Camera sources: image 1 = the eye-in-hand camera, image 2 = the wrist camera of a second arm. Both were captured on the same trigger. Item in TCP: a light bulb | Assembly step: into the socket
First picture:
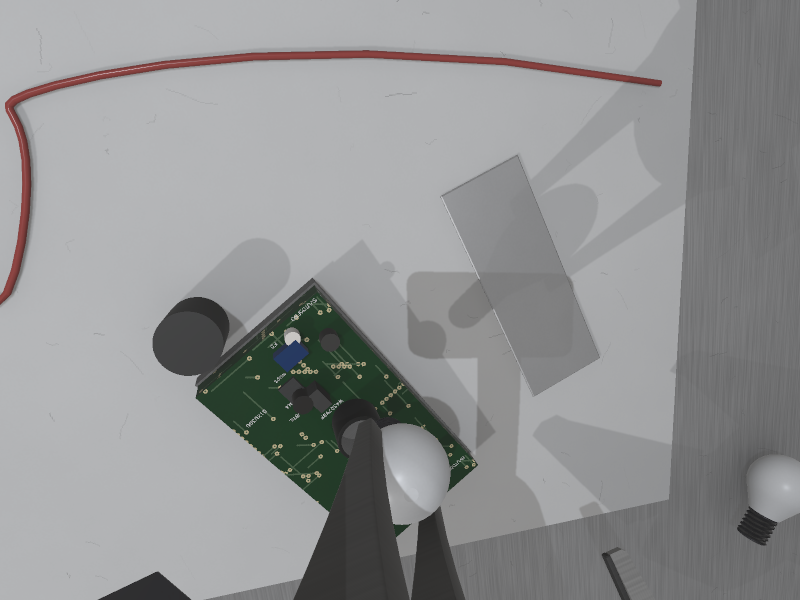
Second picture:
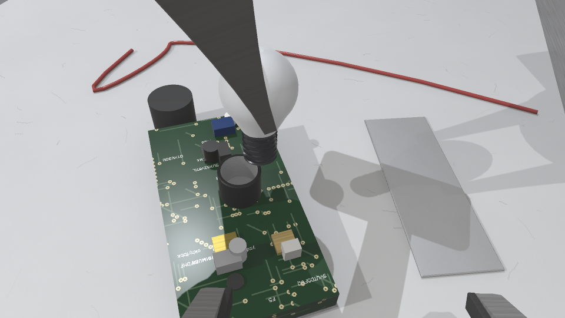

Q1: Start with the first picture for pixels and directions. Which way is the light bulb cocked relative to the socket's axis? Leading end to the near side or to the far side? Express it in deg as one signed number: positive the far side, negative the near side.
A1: +10

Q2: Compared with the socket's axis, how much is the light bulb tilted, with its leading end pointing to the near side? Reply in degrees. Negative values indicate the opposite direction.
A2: -10

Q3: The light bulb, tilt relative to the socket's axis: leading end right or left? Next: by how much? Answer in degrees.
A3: Right, 1 deg

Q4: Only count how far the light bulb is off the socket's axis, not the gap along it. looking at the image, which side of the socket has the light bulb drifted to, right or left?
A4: right

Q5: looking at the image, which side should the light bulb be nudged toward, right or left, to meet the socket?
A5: left

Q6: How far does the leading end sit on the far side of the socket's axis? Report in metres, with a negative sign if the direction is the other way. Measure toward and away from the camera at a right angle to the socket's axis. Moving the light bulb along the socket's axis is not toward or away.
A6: -0.002

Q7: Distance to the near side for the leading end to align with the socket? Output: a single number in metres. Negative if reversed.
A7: -0.002
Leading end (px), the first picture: (386,435)
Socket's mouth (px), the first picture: (362,439)
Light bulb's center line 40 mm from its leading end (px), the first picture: (407,486)
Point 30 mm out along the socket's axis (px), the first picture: (380,487)
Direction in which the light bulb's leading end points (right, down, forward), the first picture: [-0.17, -0.12, 0.98]
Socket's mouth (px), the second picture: (239,170)
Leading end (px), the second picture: (260,155)
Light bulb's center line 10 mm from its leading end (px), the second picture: (259,135)
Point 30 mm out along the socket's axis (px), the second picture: (235,117)
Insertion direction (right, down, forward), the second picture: [-0.04, 0.65, 0.76]
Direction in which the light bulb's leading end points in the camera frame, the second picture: [-0.01, 0.78, 0.63]
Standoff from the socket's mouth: 0.007 m
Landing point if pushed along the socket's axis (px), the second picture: (260,167)
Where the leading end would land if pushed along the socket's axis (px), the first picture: (382,425)
